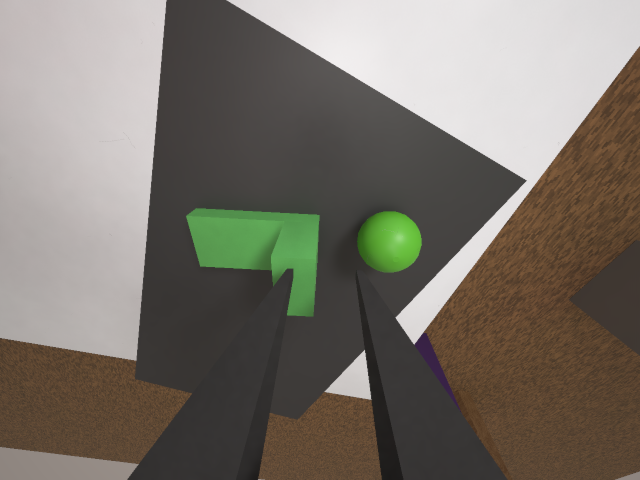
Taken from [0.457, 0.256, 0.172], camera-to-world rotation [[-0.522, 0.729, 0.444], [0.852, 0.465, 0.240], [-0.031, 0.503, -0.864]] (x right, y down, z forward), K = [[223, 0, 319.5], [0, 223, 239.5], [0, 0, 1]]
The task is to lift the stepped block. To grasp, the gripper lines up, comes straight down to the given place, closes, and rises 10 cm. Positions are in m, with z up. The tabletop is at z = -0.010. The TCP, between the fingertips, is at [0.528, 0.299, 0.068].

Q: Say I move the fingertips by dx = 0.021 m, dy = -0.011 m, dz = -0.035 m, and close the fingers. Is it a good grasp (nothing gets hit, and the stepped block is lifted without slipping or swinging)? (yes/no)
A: yes
